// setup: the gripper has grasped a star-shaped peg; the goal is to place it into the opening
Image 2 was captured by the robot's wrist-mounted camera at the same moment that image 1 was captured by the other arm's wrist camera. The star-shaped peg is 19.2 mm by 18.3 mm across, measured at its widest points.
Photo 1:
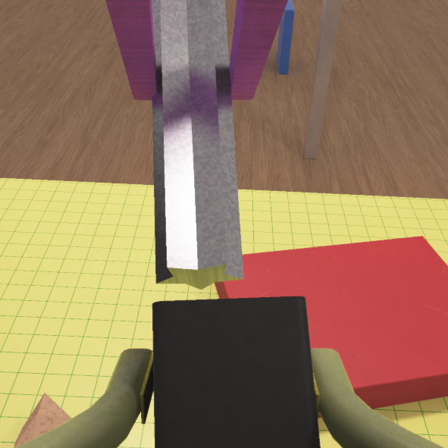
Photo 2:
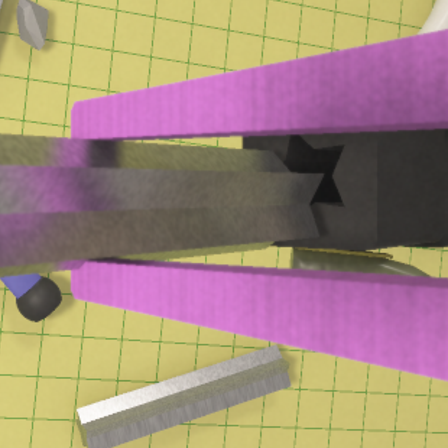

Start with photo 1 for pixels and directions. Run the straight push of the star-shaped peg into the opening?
No. Roll the star-shaped peg 5° counterclockwise, as seen from its back end. Shift the star-shaped peg 5.0 mm right. Then slide it straight in.
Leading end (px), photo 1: (199, 277)
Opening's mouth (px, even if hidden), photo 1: (224, 316)
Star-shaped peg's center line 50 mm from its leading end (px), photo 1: (190, 76)
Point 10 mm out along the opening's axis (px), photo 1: (222, 270)
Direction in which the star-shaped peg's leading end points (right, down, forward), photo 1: [0.06, 0.96, -0.29]
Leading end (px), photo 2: (283, 201)
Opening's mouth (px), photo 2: (305, 176)
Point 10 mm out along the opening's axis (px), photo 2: (281, 175)
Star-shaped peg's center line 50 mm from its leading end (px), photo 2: (119, 205)
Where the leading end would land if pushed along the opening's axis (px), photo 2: (304, 201)
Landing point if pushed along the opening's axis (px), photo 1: (200, 317)
